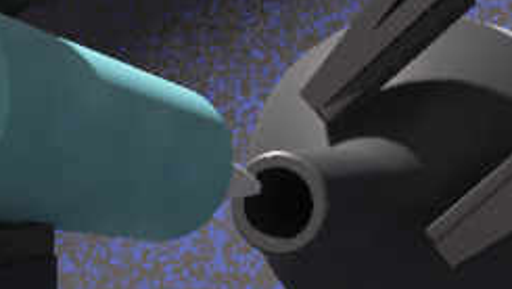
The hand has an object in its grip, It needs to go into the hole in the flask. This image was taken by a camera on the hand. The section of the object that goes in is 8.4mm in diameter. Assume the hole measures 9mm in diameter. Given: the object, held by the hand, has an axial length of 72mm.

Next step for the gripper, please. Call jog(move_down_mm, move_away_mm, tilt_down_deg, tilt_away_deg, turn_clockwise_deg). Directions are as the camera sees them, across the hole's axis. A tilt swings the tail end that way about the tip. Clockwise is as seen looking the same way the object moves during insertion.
jog(2.2, 1.9, 7, 4, 0)
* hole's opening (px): [277, 203]
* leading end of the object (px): [254, 187]
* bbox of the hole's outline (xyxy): [243, 166, 313, 240]
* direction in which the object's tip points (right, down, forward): [0.43, 0.12, 0.89]
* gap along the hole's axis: 11.7 mm
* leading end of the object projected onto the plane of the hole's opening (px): [289, 183]
